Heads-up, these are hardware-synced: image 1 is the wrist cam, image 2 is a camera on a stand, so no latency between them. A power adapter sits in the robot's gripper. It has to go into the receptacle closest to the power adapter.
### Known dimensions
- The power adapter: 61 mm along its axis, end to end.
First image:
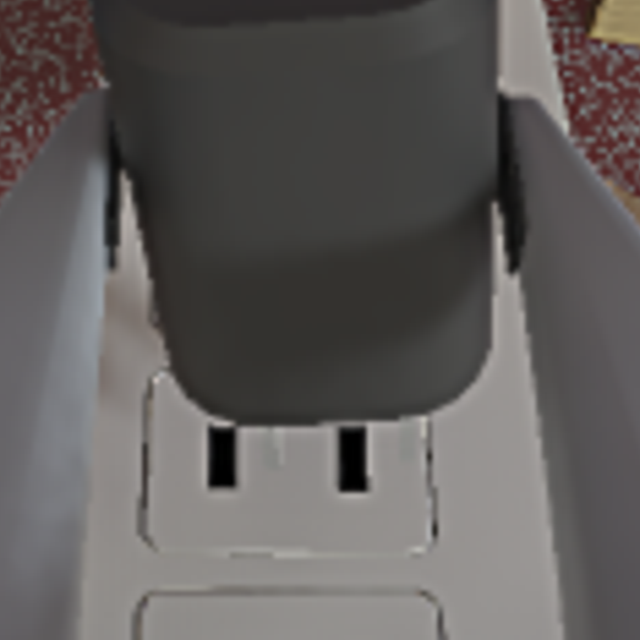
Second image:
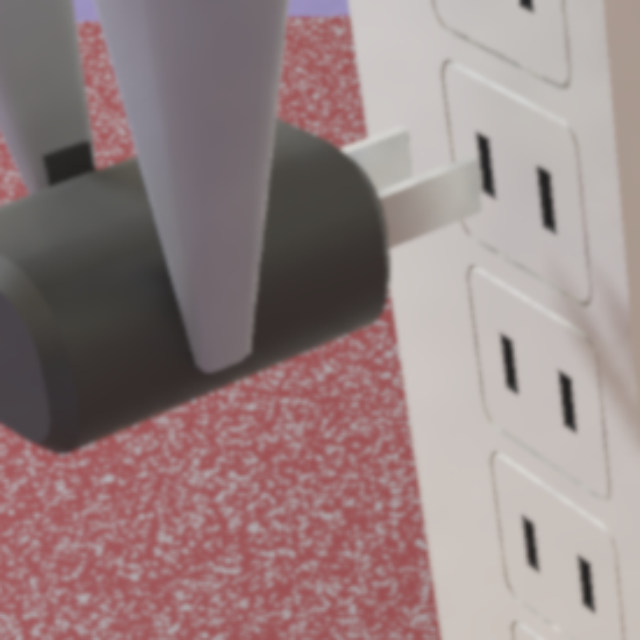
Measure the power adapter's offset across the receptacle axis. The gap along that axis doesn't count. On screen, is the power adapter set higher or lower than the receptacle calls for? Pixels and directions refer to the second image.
higher
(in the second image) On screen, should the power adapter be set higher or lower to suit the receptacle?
lower
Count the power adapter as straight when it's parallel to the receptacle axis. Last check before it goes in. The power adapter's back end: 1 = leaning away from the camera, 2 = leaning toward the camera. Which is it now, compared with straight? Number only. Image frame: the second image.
2
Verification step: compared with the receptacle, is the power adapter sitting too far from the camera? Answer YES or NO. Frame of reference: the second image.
YES
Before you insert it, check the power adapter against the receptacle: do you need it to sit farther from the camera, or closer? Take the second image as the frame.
Closer
